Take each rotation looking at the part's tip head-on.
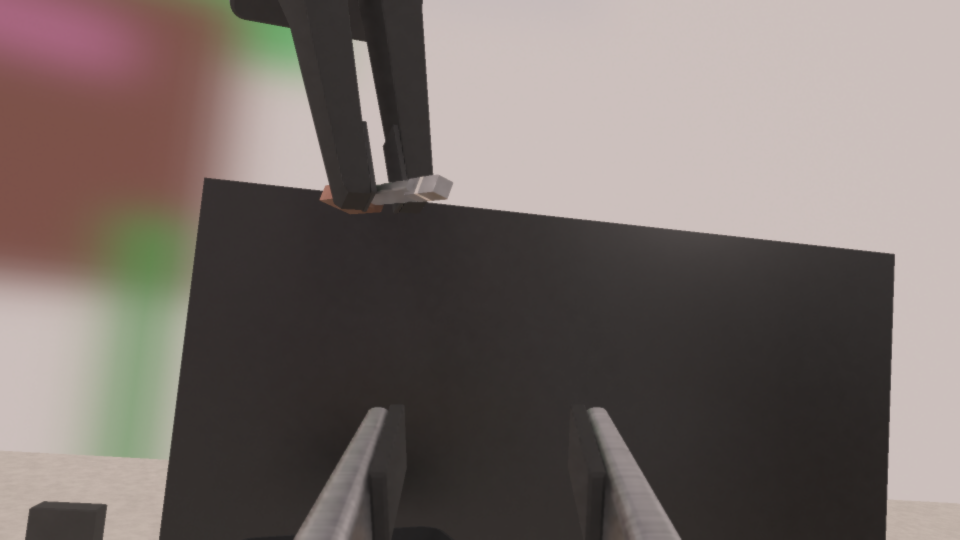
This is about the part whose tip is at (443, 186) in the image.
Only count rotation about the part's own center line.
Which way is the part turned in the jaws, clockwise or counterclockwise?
Clockwise
